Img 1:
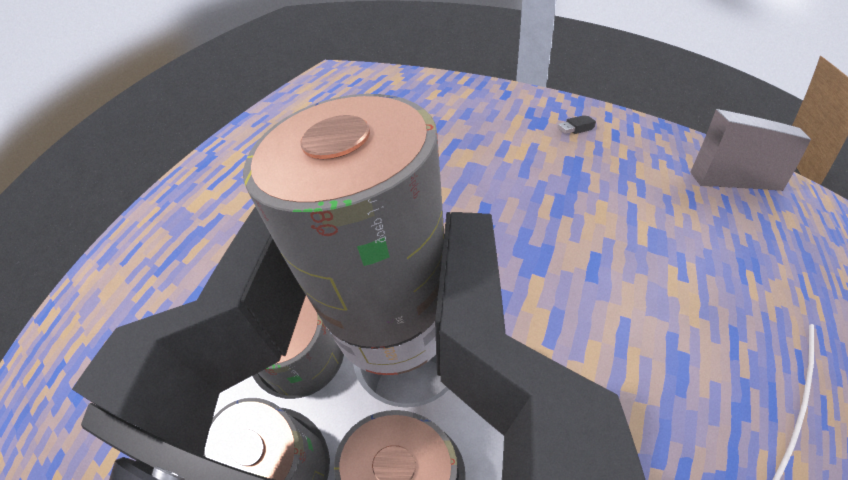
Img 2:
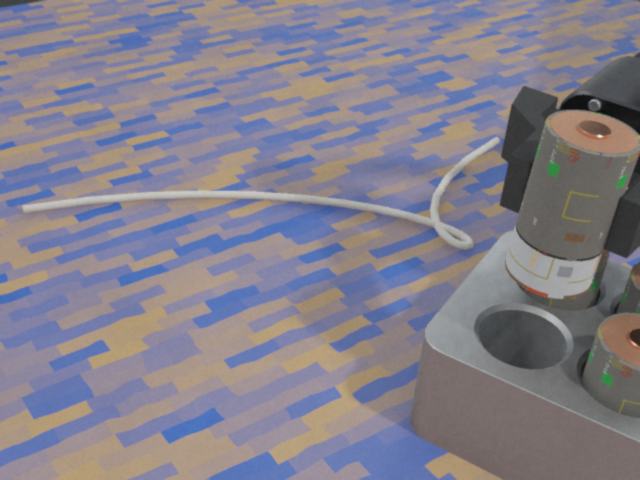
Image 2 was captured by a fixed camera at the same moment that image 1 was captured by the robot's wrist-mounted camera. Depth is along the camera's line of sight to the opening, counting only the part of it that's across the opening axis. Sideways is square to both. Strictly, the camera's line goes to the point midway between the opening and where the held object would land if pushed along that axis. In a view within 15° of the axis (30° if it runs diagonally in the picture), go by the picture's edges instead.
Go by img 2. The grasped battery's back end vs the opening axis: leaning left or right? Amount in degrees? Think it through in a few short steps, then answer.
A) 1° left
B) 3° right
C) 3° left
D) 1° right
Lower end at (547, 272)
50 mm back along its center line: (584, 159)
If it were straight, that would be at (577, 159)
The difference has a component of 7.1 px right
At about 2.97 px/mm, that's 7.1 / 2.97 = 2.4 mm
Its back end leans asin(2.4 / 50) = 3° that way, so its lower end points left
So: B

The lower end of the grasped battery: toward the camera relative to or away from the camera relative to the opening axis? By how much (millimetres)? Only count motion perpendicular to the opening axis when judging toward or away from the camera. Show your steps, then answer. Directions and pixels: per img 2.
Img 2: lower end at (547, 272), opening at (523, 334)
Img 1: lower end at (391, 321), opening at (407, 355)
Let g be the gap along the axis, d the offset away from img 2's camera, and s the offset to the right in img 2
s ≈ 2.7 mm
In img 2 it looks 25.6 mm out along the axis: 0.77 g + 0.64 d = 25.6
In img 1 it looks 10.3 mm out along the axis: 0.43 g - 0.9 d = 10.3
Solving: g = 30.6 mm, d = 3.2 mm
So: Away, 3.2 mm

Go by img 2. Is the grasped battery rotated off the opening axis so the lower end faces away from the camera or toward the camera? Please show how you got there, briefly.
If it were straight, the grasped battery would be seen about 55° from end-on
It's seen about 56° from end-on
Its back end leans 56 - 55 = 1° away from the camera, so its lower end points toward the camera
So: Toward
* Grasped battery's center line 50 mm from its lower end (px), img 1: (349, 188)
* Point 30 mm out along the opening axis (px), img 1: (399, 311)
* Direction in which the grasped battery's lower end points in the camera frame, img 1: [0.08, 0.65, 0.75]
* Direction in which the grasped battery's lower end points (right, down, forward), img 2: [-0.11, 0.81, 0.58]
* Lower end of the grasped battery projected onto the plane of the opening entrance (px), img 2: (531, 331)
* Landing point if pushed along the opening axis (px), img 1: (401, 364)

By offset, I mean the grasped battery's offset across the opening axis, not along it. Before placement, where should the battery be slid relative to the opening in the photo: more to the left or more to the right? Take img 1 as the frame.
It should be slid more to the right.
